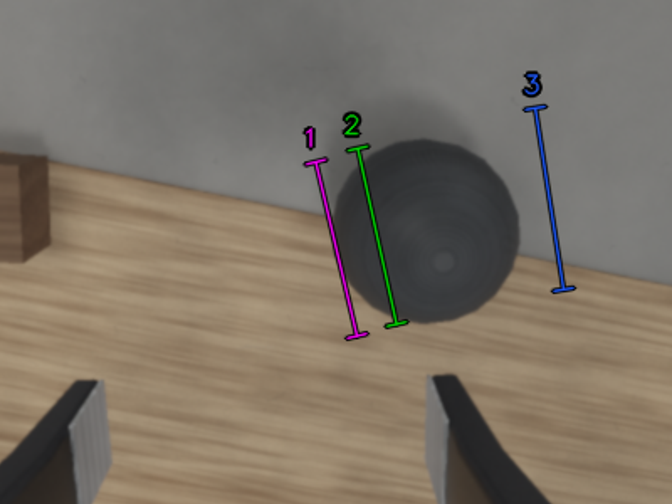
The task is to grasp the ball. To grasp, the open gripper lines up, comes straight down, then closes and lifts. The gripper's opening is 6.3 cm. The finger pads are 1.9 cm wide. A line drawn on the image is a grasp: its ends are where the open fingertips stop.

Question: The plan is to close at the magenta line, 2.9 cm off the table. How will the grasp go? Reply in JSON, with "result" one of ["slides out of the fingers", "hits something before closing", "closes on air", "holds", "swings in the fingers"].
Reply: {"result": "slides out of the fingers"}
